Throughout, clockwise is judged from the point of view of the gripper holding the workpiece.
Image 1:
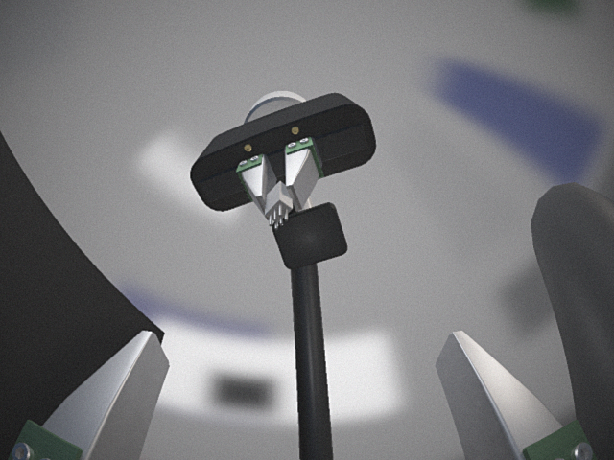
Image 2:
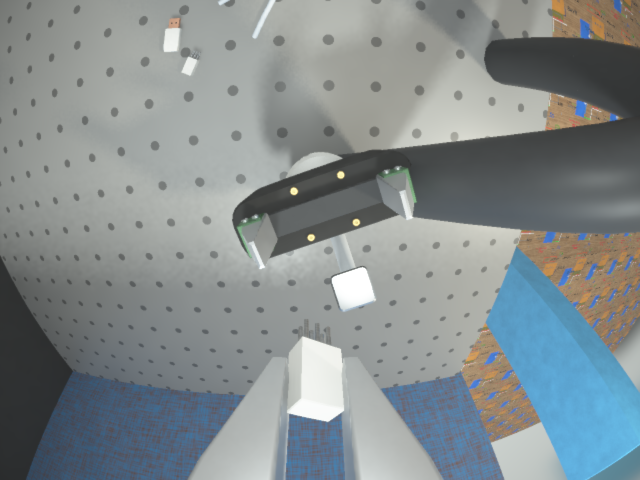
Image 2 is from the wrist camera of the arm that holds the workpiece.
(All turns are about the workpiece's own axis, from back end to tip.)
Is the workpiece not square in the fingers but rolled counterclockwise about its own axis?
no
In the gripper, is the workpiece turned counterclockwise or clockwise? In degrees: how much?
clockwise, 29°
